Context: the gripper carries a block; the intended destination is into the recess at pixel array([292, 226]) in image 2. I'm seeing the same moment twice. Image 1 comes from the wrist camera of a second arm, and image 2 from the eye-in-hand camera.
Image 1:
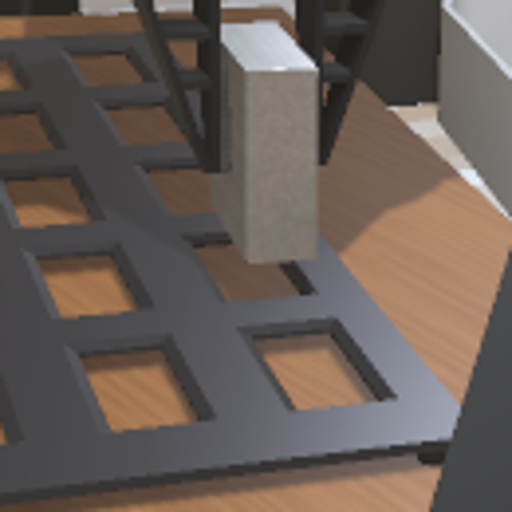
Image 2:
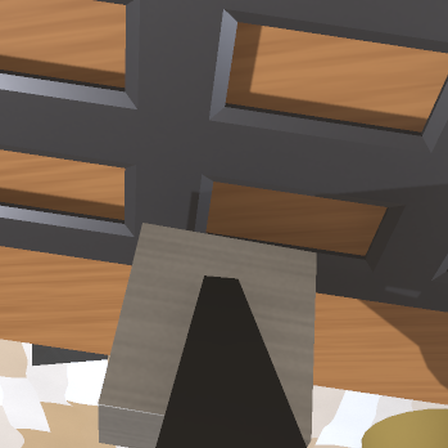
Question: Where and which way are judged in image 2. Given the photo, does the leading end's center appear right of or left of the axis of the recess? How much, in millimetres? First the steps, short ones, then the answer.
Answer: Leading end at [224, 261], recess at [292, 226]
Gap along the axis ≈ 9.7 mm
Pushed straight in, it lands at [229, 218]
Its miss has a component of 63.8 px left
Scale that way ≈ 5.92 px/mm
Offset = 63.8 / 5.92 = 10.8 mm
Final answer: Left, 10.8 mm
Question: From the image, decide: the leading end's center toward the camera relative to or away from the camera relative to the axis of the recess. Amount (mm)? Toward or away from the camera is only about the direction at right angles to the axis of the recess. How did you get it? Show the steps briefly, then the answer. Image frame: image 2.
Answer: Image 2: leading end at [224, 261], recess at [292, 226]
Image 1: leading end at [262, 231], recess at [245, 263]
Let g be the gap along the axis, d the offset away from image 2's camera, and s the offset to the right in image 2
s ≈ -10.8 mm
In image 2 it looks 5.8 mm out along the axis: 0.72 g + 0.69 d + 0.05 s = 5.8
In image 1 it looks 2.8 mm across the axis (right is positive): 0.94 d - 0.35 s = 2.8
Solving: g = 9.8 mm, d = -1.0 mm
Final answer: Toward, 1.0 mm
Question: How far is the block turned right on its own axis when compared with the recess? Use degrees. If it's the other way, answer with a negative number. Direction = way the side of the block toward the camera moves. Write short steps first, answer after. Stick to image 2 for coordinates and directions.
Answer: Across its leading end, its midline runs from [141, 246] to [307, 275]
Matched to the recess, that would run from [141, 247] to [308, 274]
So it's rolled about 1° right
Final answer: +1
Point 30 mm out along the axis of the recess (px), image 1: [243, 95]
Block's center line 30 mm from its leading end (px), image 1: [261, 56]
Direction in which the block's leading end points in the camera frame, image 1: [-0.05, 0.88, 0.46]
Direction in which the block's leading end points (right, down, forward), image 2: [0.13, -0.79, 0.59]
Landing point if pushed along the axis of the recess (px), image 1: [262, 285]
